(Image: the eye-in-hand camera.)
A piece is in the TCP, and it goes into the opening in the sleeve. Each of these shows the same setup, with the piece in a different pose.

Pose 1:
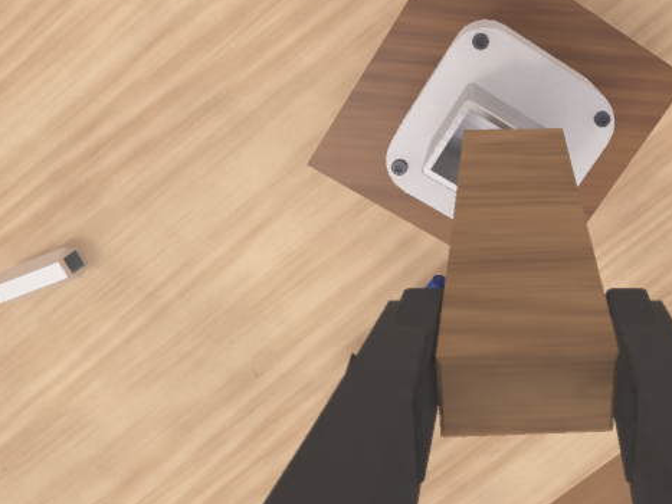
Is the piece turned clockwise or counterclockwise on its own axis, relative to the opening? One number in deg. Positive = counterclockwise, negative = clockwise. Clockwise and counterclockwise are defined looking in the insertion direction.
33
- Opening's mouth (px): [497, 168]

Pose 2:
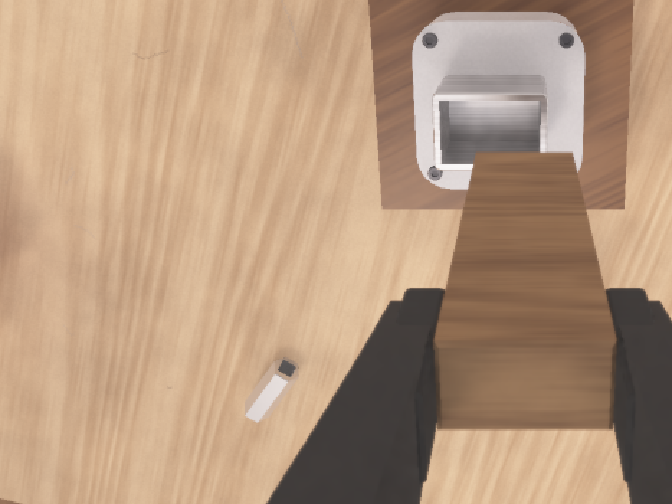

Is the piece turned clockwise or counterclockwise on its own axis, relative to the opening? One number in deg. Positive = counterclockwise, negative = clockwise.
0
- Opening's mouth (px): [490, 132]

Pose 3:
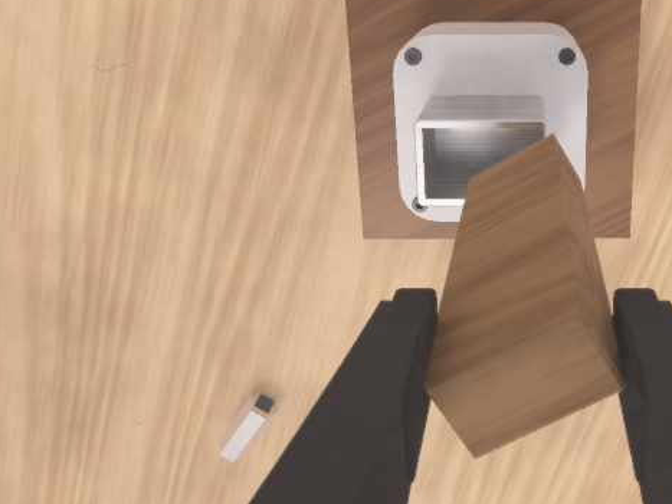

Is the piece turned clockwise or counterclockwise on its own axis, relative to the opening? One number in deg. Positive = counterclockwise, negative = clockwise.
30
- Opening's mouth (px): [480, 164]

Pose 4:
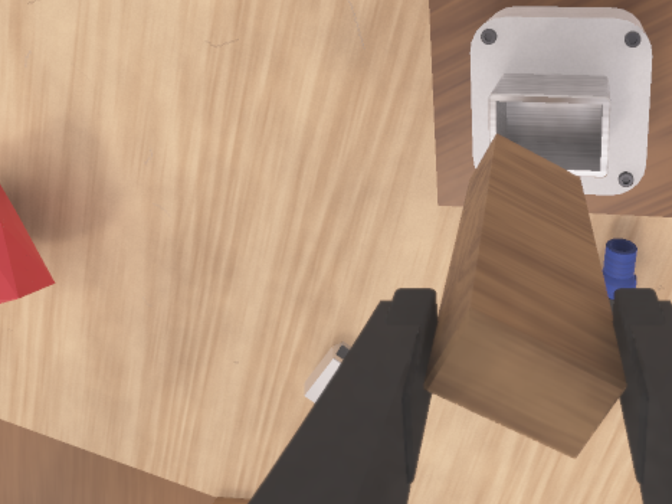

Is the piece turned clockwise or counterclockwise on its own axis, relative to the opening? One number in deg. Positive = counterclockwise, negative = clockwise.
-29
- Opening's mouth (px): [548, 136]
